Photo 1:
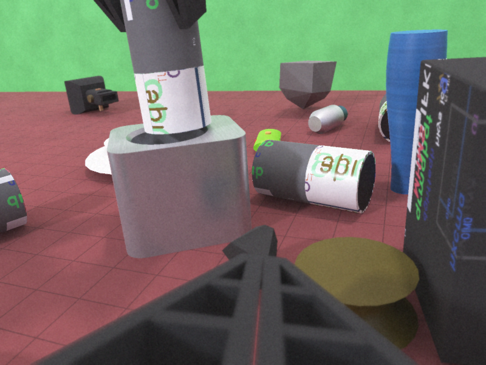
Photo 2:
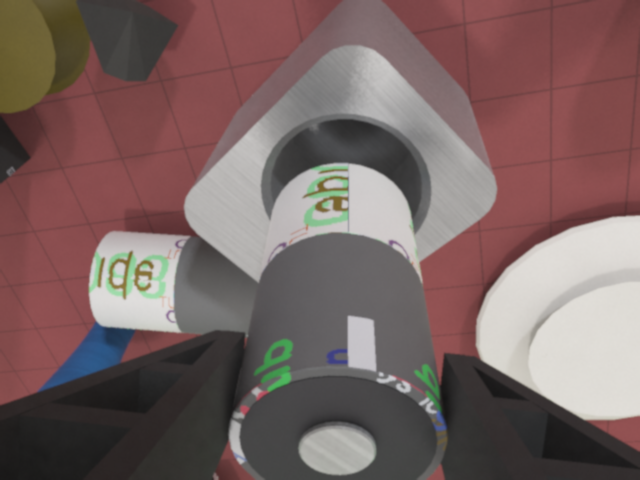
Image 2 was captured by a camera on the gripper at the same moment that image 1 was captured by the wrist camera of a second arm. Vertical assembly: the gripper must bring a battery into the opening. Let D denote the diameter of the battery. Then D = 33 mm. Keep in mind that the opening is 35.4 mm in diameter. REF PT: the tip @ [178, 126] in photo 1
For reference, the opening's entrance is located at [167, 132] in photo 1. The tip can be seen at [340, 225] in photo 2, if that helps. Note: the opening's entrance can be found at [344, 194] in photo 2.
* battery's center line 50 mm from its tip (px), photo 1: [161, 19]
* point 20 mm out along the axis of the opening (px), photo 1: [161, 91]
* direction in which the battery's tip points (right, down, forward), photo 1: [0.11, 0.94, 0.33]
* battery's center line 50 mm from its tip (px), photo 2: [338, 388]
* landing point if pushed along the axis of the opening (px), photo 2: [341, 222]
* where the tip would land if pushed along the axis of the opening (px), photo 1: [178, 128]
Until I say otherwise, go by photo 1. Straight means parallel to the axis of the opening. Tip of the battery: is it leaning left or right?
Right.
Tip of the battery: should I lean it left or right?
Left.
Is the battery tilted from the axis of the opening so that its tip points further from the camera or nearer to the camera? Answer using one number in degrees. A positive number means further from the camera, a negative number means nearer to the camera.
-2.9
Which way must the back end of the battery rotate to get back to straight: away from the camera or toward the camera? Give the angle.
Toward the camera, 2.9°
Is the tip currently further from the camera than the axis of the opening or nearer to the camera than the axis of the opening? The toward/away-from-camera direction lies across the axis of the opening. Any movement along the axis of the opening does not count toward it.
further
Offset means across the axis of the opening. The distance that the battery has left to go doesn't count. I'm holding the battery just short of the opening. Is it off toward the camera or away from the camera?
It's off away from the camera.
